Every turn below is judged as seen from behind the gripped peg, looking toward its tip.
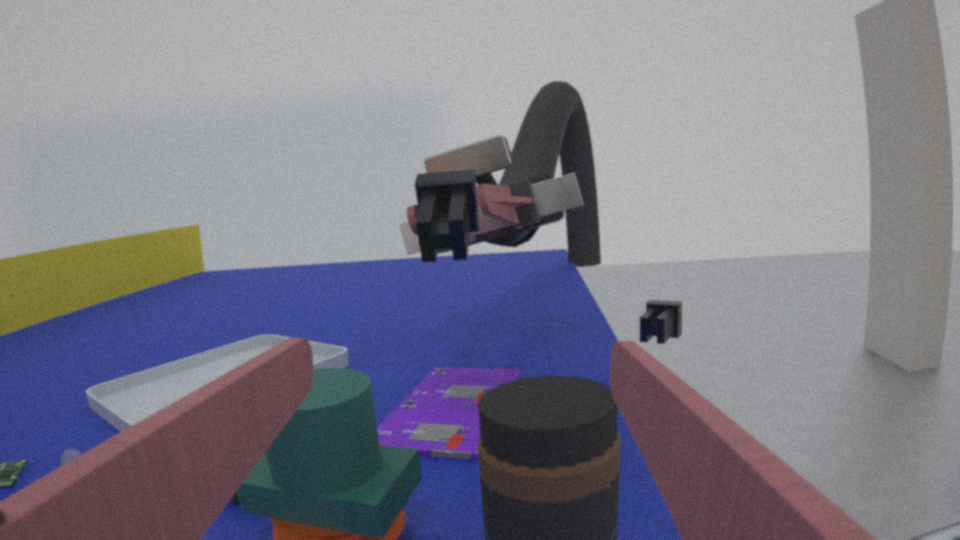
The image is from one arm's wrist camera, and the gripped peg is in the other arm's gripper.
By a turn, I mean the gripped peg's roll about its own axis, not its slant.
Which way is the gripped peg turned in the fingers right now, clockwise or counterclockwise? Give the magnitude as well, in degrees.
counterclockwise, 14 degrees
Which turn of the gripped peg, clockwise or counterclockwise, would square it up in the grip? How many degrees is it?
clockwise, 14 degrees
